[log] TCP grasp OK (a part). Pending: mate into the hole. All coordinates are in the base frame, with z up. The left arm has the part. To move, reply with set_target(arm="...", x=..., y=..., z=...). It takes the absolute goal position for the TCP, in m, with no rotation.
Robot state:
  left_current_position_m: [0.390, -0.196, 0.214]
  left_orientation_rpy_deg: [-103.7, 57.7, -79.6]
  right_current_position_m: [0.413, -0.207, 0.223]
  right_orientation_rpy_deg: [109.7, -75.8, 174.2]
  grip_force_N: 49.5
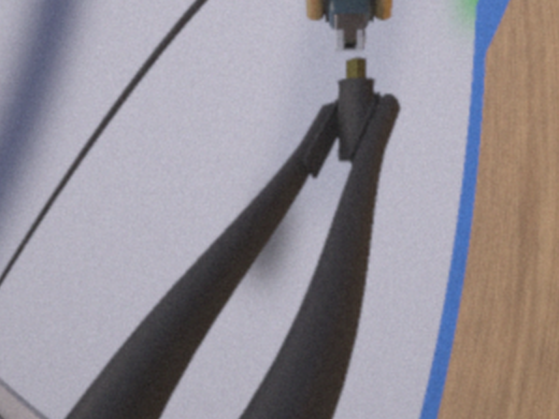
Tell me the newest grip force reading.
49.5 N
